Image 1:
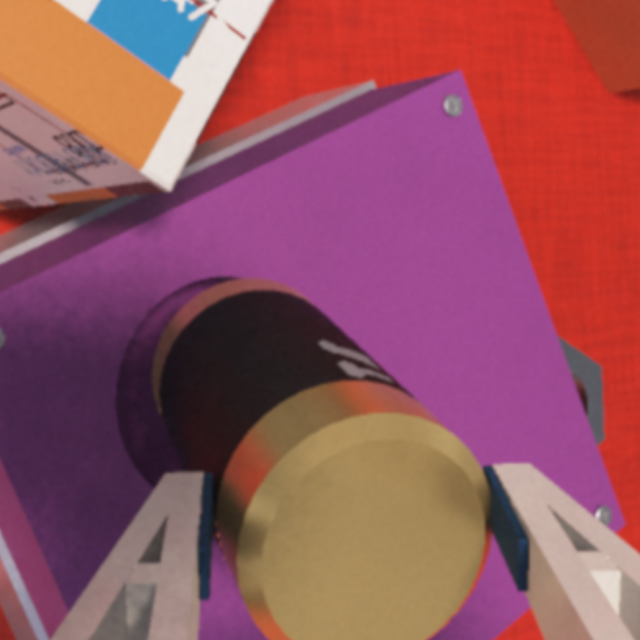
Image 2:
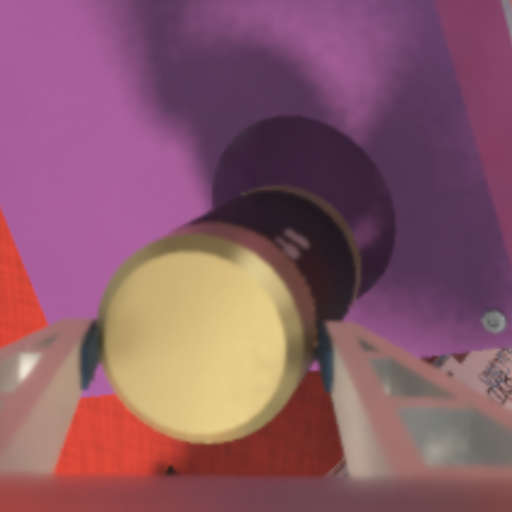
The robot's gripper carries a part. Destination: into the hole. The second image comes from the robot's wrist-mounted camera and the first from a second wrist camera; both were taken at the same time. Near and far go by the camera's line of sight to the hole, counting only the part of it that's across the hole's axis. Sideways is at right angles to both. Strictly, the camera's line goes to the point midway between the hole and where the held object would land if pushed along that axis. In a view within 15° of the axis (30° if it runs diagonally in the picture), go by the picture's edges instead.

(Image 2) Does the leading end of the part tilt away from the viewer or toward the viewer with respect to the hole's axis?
away
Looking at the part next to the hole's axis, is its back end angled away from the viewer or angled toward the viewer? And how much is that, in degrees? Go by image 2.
19 degrees toward
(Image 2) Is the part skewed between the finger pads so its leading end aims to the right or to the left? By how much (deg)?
14 degrees right
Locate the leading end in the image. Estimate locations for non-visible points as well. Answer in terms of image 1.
(242, 364)
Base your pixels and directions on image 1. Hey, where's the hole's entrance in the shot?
(222, 391)
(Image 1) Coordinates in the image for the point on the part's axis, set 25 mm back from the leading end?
(289, 430)
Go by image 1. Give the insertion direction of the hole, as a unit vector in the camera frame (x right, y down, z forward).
[-0.48, 0.07, 0.87]
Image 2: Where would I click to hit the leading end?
(282, 265)
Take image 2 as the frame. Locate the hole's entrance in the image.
(300, 215)
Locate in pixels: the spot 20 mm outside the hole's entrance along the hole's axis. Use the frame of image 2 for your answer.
(248, 254)
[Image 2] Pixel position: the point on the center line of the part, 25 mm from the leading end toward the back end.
(248, 294)
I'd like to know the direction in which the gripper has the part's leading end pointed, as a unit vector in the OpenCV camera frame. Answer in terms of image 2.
[0.24, -0.22, 0.94]
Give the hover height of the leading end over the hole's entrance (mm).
10.4
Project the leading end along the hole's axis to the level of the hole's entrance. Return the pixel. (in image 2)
(307, 244)
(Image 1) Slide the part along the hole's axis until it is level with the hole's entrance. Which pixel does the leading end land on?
(212, 358)
